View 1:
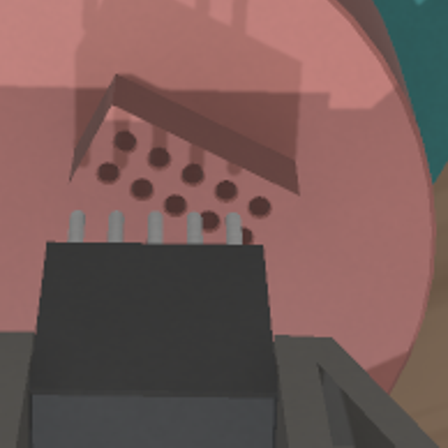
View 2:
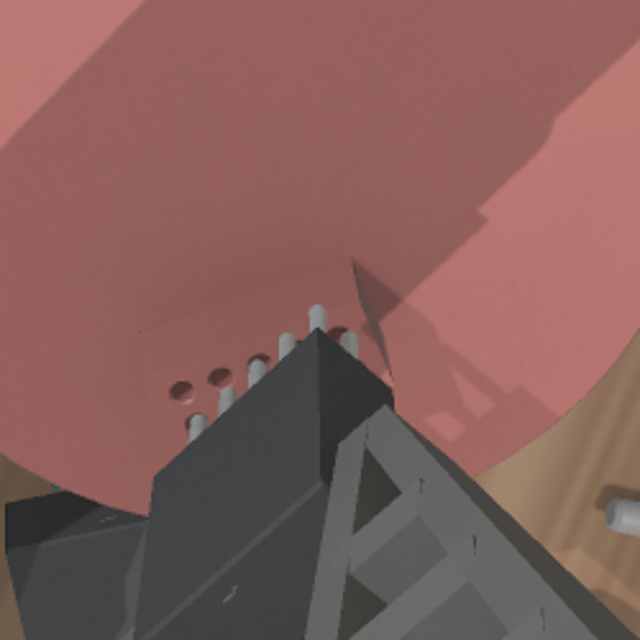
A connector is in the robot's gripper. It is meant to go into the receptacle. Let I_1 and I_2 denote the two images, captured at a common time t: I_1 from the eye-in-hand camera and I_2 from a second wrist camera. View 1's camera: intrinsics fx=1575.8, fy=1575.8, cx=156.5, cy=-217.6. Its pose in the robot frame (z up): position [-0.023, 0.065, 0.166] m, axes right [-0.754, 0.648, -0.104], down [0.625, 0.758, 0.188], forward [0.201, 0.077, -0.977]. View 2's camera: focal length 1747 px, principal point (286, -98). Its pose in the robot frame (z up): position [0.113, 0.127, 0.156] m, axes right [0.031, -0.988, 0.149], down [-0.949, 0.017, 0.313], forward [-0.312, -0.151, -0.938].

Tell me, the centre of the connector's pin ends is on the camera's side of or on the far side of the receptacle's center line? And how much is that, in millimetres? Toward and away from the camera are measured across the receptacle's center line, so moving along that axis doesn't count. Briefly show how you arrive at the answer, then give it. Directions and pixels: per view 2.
View 2: tip at (273, 380), receptacle at (267, 381)
View 1: tip at (155, 234), receptacle at (184, 190)
Let g be the gap along the axis, d the offset away from view 2's camera, and s the offset to the right in view 2
s ≈ 0.5 mm
In view 2 it looks -0.1 mm out along the axis: 0.58 g + 0.81 d = -0.1
In view 1 it looks 4.0 mm out along the axis: 0.46 g - 0.66 d - 0.59 s = 4.0
Solving: g = 4.5 mm, d = -3.4 mm
=> 3.4 mm to the camera's side
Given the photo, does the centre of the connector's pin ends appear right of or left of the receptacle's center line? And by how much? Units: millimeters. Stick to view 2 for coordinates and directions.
0.5 mm right
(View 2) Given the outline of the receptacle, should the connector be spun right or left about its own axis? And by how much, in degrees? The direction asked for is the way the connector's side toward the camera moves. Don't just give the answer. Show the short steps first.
Across its tip, its midline runs from (251, 362) to (294, 398)
Matched to the receptacle, that would run from (263, 356) to (283, 404)
So it's rolled about 26° left
=> 26° right
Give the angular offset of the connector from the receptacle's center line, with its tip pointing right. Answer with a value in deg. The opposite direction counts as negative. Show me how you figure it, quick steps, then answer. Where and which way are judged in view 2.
Tip at (273, 380)
20 mm back along its center line: (269, 541)
If it were straight, that would be at (291, 550)
The difference has a component of 20.5 px left
At about 14.21 px/mm, that's 20.5 / 14.21 = 1.4 mm
Its tail end leans asin(1.4 / 20) = 4° that way, so its tip points right
=> 4
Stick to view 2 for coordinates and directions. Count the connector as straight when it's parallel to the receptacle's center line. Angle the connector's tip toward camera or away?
toward
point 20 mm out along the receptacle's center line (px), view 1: (181, 309)
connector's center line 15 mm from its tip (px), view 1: (153, 341)
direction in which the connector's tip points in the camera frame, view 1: [0.01, -0.31, 0.95]
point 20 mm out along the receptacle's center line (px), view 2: (284, 545)
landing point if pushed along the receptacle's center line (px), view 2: (270, 348)
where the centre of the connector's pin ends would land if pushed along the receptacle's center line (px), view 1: (156, 210)
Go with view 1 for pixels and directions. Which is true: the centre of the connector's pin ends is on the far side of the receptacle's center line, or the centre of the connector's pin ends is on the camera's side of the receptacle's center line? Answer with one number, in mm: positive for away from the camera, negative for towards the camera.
2.2
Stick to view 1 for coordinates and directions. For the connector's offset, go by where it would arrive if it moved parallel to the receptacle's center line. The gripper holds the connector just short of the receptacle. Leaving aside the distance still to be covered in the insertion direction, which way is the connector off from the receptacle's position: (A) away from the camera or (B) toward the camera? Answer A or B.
A
